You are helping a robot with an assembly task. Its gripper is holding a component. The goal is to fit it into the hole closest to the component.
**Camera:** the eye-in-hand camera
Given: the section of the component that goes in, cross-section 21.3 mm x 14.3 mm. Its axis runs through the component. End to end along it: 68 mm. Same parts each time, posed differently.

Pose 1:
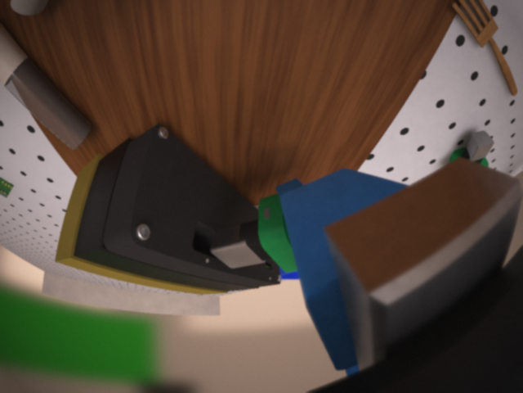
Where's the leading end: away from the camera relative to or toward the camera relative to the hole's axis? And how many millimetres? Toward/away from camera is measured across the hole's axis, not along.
3 mm away

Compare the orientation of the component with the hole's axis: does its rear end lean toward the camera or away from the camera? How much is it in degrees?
0°

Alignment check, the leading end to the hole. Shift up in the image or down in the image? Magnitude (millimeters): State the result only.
6 mm up

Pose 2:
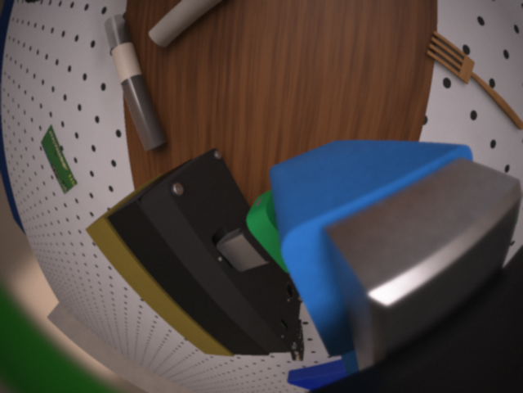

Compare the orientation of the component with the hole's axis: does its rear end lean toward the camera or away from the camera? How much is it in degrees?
9° toward

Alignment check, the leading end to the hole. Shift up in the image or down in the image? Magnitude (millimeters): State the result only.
4 mm up

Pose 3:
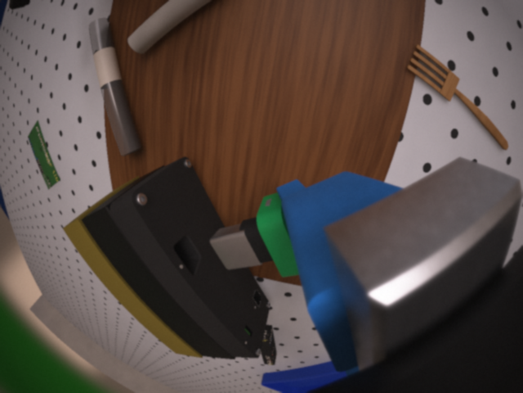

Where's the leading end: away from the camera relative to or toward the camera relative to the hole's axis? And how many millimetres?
0 mm

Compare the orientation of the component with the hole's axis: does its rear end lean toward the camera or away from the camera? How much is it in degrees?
0°

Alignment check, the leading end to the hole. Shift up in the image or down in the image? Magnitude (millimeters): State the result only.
0 mm

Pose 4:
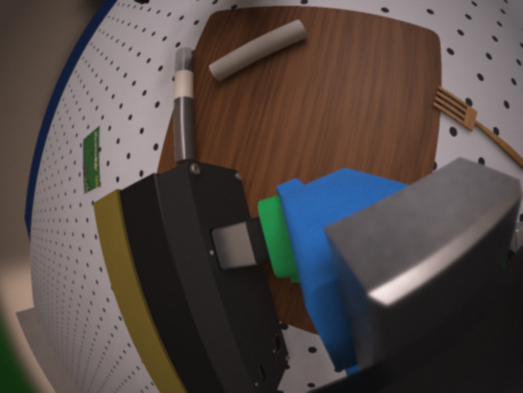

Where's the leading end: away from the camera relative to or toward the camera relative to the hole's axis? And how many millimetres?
0 mm

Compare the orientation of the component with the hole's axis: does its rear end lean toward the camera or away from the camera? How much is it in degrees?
0°

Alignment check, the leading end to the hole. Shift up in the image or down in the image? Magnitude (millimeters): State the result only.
0 mm

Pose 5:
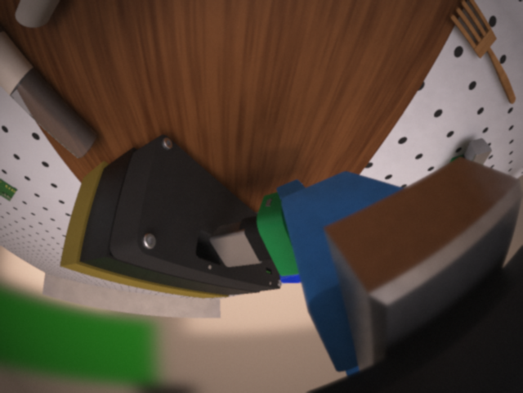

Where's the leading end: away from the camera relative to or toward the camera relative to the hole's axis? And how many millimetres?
0 mm

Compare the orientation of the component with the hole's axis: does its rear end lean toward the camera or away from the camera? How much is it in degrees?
0°

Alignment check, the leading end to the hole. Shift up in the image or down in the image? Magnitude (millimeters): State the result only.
0 mm

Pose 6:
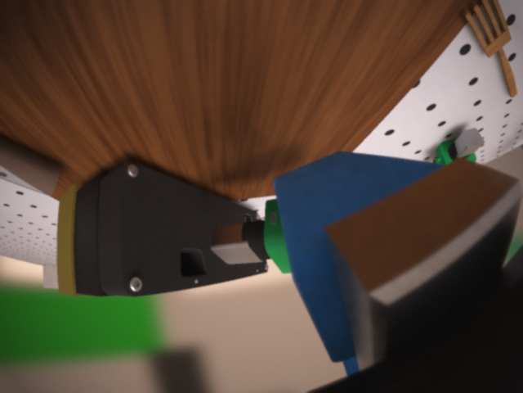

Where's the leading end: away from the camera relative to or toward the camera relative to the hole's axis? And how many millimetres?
0 mm

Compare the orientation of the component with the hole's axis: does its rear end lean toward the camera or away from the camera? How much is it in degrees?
4° away

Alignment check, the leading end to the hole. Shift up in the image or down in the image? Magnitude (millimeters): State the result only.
7 mm down

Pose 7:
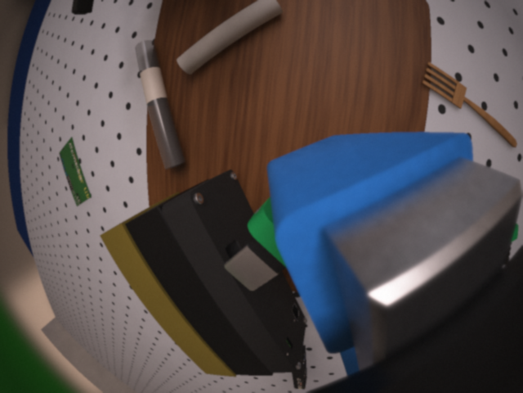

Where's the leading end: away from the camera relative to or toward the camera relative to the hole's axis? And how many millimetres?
9 mm toward

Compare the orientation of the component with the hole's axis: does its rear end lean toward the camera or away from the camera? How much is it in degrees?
11° toward

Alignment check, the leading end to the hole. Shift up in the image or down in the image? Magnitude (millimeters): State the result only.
8 mm up

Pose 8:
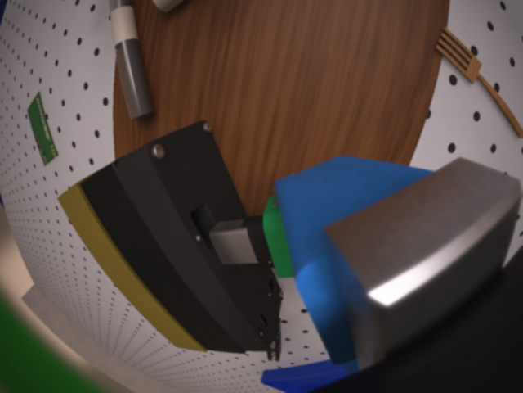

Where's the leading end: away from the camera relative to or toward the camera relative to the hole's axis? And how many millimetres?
7 mm away

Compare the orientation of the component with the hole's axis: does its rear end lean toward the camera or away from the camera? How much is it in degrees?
3° away

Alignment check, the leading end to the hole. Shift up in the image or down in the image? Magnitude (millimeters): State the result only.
10 mm up
